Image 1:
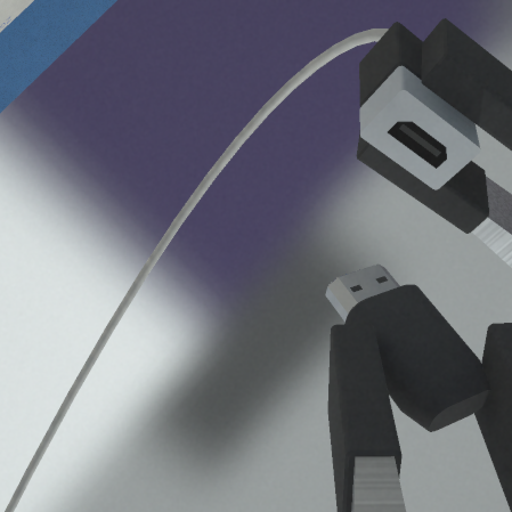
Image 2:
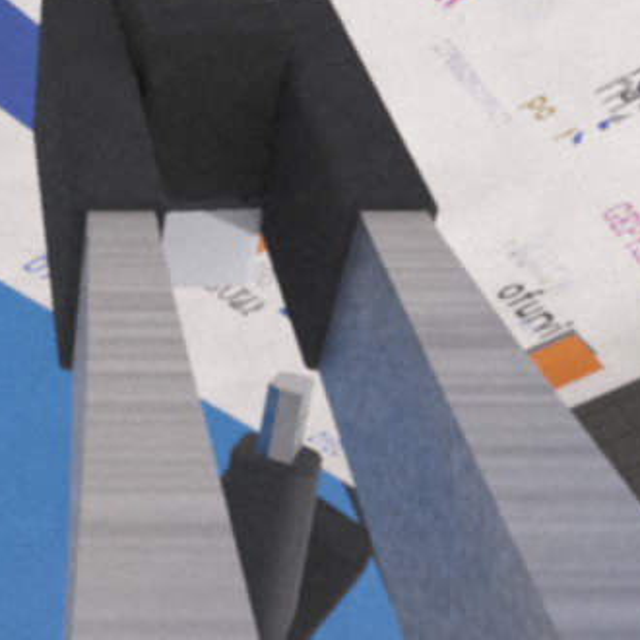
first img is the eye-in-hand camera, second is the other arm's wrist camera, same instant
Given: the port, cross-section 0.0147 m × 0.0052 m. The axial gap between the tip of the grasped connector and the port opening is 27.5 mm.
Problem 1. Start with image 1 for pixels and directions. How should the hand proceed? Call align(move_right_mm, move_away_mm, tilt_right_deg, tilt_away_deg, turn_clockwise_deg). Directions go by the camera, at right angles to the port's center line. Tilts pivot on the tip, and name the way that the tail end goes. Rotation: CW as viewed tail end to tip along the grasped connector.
align(14.9, -12.2, -31, -12, 30)
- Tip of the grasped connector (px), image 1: (355, 277)
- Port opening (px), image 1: (420, 142)
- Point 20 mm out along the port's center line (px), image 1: (427, 200)
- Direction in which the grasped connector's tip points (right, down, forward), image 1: [-0.47, -0.72, 0.51]
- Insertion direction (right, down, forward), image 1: [0.08, -0.75, 0.66]
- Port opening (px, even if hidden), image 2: (165, 222)
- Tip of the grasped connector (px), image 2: (291, 380)
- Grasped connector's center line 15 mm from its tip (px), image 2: (269, 496)
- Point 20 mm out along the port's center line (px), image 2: (151, 353)
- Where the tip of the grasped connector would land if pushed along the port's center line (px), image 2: (323, 205)
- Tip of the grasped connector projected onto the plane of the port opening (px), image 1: (355, 195)

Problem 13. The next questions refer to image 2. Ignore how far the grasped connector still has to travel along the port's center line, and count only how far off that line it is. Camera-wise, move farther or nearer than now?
Nearer

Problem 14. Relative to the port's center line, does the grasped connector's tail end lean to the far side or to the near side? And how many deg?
33° to the near side

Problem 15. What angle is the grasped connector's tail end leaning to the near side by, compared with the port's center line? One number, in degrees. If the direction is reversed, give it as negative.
33
